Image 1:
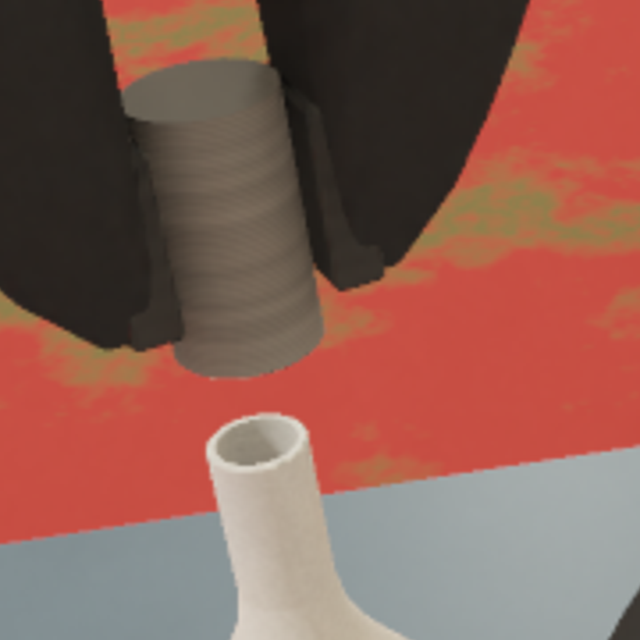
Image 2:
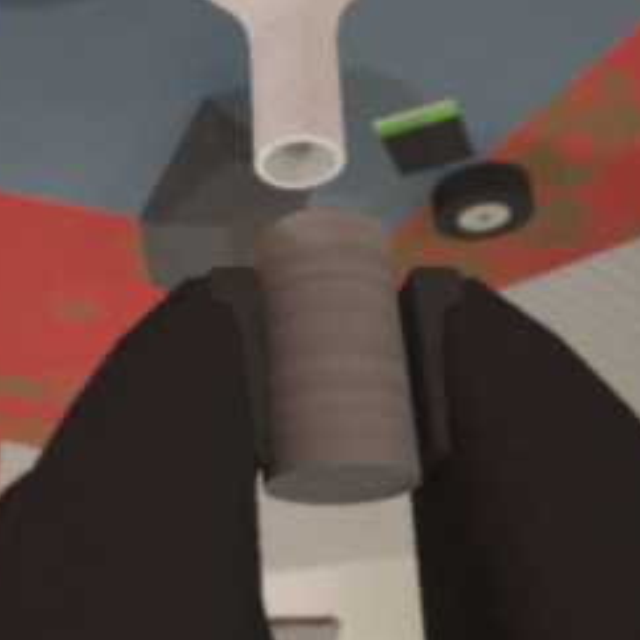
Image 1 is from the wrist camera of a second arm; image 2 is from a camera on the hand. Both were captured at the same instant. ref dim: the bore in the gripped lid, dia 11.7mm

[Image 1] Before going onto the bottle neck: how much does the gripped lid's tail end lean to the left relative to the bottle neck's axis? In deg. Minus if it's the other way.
0
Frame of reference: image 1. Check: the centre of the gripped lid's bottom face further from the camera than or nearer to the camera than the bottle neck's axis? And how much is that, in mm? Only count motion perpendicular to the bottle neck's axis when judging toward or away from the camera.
Further, 1.0 mm
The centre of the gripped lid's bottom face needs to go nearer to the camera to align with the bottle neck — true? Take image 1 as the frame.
Yes
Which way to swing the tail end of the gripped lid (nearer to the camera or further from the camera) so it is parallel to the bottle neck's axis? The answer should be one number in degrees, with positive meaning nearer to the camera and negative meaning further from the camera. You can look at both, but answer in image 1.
2
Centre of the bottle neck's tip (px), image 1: (256, 441)
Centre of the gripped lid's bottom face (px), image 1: (249, 342)
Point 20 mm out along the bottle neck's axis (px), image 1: (219, 270)
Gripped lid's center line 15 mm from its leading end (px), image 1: (222, 206)
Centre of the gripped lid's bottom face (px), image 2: (319, 244)
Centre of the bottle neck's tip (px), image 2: (299, 163)
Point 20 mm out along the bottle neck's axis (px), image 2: (308, 321)
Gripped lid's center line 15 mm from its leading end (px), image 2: (330, 370)
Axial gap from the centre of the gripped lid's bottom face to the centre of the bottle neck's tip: 11.0 mm
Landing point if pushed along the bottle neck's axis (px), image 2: (314, 160)
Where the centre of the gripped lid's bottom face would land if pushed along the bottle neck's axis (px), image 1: (269, 433)
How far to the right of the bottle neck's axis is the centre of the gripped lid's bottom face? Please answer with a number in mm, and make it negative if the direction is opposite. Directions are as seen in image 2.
1.6
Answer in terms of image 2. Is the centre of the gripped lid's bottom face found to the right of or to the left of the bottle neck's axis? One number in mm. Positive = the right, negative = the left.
1.6
